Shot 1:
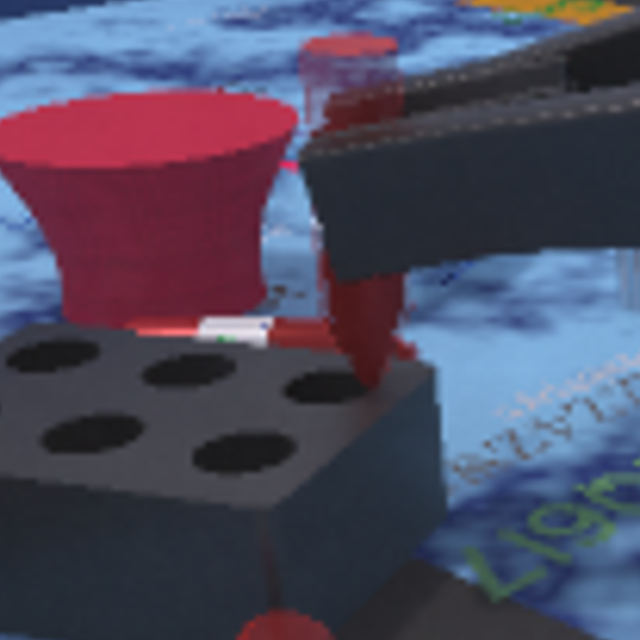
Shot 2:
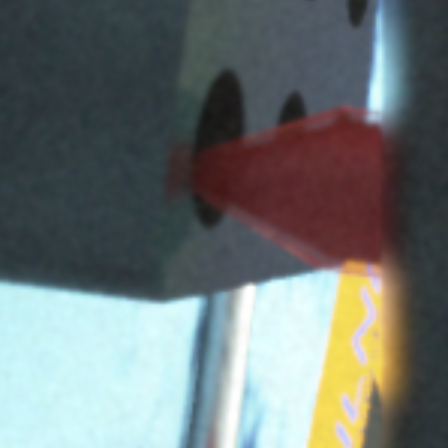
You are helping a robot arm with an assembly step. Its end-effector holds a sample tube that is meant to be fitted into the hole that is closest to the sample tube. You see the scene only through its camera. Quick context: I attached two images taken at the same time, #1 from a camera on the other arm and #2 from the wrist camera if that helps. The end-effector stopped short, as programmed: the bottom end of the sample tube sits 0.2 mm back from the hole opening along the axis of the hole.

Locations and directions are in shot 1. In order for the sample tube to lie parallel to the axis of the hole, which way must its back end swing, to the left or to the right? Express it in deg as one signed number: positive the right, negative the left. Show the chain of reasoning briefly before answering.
Leading end at (371,383)
30 mm back along its center line: (358,184)
If it were straight, that would be at (351,183)
The difference has a component of 6.3 px to the right
At about 7.49 px/mm, that's 6.3 / 7.49 = 0.8 mm
Its back end leans asin(0.8 / 30) = 2° that way, so its leading end points to the left
Answer: -2
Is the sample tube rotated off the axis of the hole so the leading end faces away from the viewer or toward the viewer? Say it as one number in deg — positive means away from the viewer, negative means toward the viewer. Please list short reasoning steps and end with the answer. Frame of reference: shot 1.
If it were straight, the sample tube would be seen about 68° from end-on
It's seen about 67° from end-on
Its back end leans 68 - 67 = 1° toward the viewer, so its leading end points away from the viewer
Answer: 1
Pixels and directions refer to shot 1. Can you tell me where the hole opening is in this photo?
(330,386)
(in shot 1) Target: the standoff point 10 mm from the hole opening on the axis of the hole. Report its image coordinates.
(323,321)
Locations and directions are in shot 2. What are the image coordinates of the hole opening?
(219,148)
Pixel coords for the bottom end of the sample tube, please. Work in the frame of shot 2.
(198,172)
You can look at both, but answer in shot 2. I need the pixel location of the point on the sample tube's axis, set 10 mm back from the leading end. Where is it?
(318,186)
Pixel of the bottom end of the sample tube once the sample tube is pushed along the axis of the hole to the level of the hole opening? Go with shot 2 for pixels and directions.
(195,171)
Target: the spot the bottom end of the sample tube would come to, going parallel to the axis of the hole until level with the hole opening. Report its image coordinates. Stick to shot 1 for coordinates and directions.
(371,384)
